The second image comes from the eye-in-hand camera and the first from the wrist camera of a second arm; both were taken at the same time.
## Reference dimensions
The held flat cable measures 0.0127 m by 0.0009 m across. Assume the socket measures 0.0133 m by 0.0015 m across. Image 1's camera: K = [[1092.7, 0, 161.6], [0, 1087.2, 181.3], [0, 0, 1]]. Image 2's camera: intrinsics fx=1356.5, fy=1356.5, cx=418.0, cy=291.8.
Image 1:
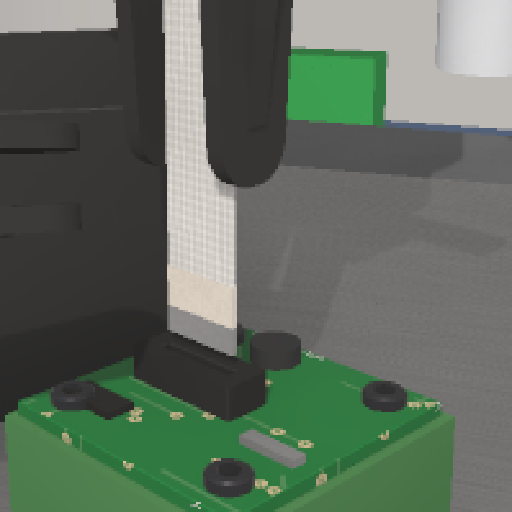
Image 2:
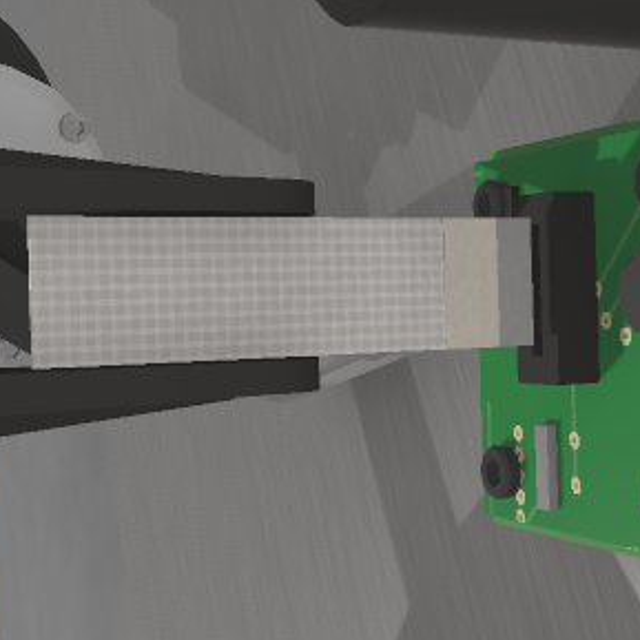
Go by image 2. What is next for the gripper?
Move the held flat cable 1 mm toward the bottom of the picture and 2 mm away from the viewer. Then push it straight in.
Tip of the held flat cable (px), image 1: (201, 341)
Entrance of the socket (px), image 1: (197, 357)
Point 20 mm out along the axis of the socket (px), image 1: (195, 221)
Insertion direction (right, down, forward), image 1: [0.02, 0.96, 0.26]
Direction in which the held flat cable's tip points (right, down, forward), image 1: [0.02, 0.96, 0.27]
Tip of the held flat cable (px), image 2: (529, 281)
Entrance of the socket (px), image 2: (535, 289)
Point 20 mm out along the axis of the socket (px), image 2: (358, 292)
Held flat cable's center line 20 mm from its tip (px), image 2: (349, 285)
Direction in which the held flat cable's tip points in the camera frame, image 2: [0.88, -0.02, 0.47]
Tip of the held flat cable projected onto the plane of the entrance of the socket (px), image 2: (543, 281)
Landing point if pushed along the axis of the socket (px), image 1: (202, 352)
